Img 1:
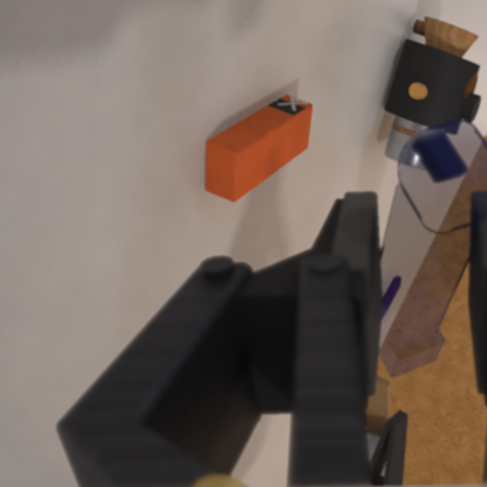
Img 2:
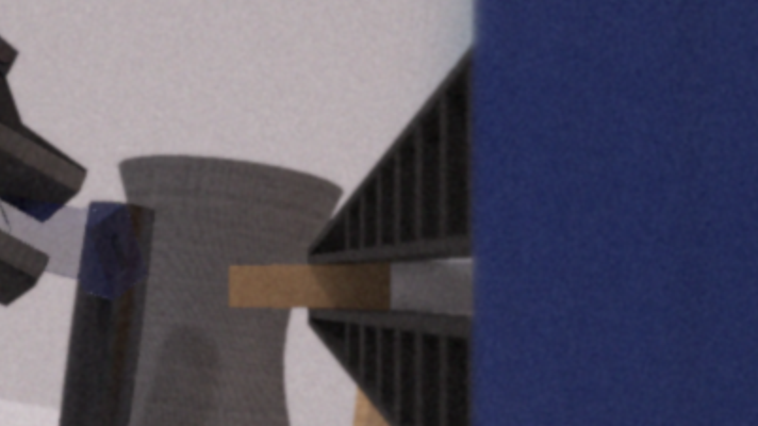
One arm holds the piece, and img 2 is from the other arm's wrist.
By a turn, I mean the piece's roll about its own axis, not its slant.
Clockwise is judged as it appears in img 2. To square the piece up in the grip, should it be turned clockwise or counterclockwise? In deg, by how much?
27 deg counterclockwise

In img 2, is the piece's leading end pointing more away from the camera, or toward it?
Toward

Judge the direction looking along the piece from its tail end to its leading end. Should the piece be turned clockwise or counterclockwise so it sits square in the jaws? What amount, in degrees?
27 deg clockwise

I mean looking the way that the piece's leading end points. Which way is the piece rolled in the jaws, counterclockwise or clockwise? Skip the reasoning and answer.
Counterclockwise

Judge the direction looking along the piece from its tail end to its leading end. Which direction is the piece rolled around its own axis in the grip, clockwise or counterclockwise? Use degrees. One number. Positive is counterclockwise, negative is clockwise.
27
